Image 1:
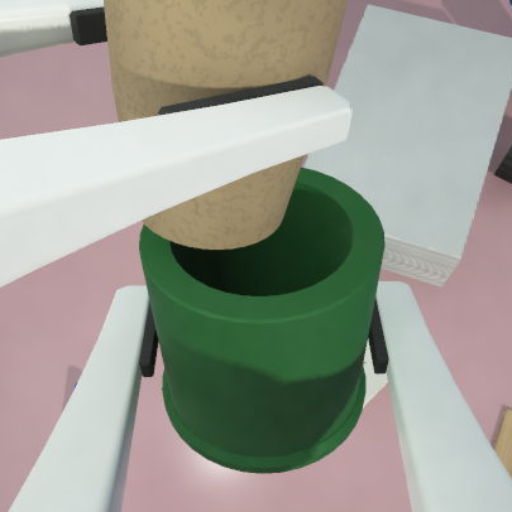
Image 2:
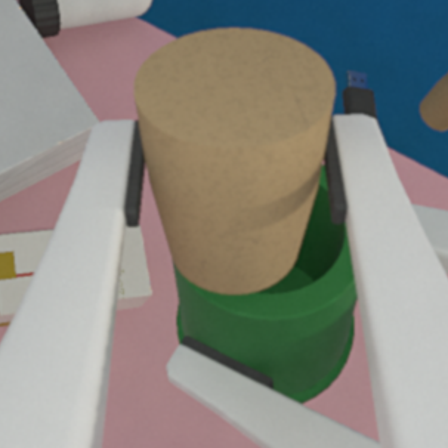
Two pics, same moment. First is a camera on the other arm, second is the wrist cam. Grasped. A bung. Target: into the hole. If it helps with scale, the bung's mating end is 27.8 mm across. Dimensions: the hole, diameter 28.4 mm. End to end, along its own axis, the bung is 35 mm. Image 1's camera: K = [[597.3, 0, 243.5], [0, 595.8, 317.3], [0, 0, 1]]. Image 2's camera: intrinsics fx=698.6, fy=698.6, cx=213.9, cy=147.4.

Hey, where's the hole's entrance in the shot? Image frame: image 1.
(260, 230)
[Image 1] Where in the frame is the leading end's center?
(209, 203)
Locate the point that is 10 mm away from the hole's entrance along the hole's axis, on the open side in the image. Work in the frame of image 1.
(259, 176)
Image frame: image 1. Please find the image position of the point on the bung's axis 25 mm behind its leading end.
(222, 35)
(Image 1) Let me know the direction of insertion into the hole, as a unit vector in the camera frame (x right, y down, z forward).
[0.03, 0.67, 0.74]
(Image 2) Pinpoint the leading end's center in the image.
(233, 241)
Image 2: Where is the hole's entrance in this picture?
(269, 226)
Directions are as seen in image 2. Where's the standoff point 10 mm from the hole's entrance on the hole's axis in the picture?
(270, 194)
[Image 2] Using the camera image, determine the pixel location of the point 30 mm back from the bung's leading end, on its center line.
(233, 111)
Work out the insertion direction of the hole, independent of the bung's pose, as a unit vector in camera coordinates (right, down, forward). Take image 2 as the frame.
[0.04, 0.64, 0.76]
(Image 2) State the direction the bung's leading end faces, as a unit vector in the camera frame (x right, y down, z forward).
[0.02, 0.75, 0.66]
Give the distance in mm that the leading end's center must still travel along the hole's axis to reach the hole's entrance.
3.1 mm
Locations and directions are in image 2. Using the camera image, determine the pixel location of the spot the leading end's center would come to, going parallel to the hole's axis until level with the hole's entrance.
(233, 250)
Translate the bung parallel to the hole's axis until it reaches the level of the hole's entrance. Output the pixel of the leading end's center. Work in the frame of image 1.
(211, 218)
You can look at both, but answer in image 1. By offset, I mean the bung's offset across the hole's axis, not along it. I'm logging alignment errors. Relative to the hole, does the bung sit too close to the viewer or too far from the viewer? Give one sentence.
It sits too far from the viewer.
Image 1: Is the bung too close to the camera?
No.
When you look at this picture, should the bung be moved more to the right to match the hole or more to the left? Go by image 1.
right
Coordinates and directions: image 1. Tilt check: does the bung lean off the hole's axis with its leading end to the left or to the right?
left
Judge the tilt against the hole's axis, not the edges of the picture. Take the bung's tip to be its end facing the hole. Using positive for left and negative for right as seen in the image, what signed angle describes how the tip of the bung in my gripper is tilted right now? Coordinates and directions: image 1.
7.9°
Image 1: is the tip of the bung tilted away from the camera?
no
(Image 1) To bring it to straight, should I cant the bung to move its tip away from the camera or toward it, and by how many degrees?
Tip away from the camera, 2.8°
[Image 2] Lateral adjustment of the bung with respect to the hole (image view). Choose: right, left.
Right
